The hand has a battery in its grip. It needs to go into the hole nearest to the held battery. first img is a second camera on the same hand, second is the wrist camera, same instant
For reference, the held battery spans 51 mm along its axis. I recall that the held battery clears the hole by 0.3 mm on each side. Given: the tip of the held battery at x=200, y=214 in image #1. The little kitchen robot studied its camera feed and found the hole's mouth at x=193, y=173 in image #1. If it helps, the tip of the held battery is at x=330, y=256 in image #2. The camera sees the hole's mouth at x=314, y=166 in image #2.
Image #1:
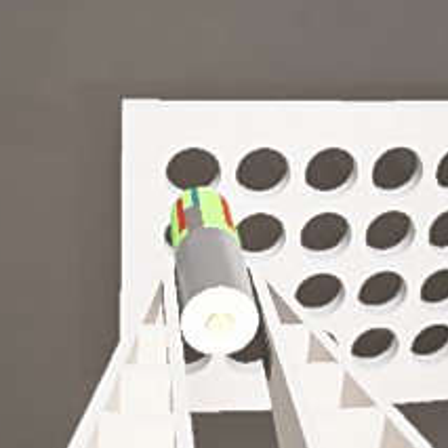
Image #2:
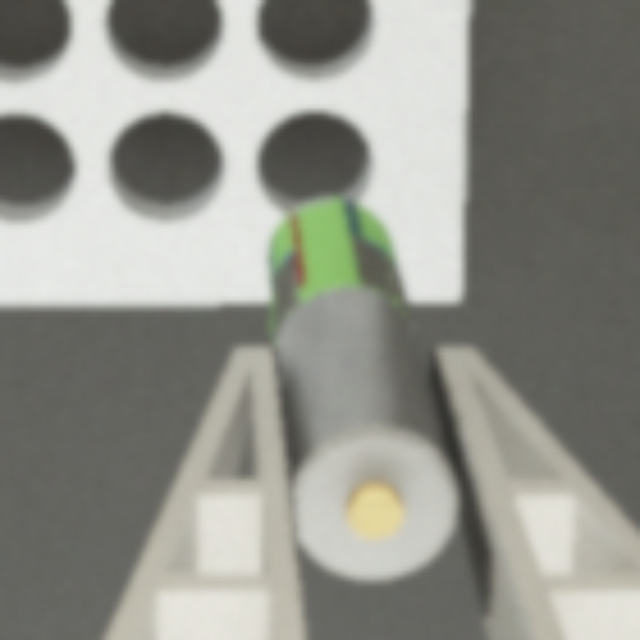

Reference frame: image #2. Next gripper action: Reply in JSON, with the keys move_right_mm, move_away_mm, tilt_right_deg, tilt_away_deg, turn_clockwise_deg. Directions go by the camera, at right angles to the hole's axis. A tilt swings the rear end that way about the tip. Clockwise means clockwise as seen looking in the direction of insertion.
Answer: {"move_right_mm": 0.0, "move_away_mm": 0.0, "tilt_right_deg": 0, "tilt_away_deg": 0, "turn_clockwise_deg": 0}
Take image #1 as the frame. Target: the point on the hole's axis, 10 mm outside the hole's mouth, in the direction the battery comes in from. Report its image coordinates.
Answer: x=195, y=187
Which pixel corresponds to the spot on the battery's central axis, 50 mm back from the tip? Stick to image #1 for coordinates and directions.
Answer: x=219, y=322
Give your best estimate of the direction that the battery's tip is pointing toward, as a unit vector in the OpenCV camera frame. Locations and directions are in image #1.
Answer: [0.00, -0.21, 0.98]
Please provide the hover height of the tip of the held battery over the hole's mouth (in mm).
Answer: 27 mm
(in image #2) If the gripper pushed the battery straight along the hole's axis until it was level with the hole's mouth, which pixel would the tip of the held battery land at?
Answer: x=314, y=166
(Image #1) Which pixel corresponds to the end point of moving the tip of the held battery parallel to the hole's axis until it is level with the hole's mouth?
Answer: x=193, y=173
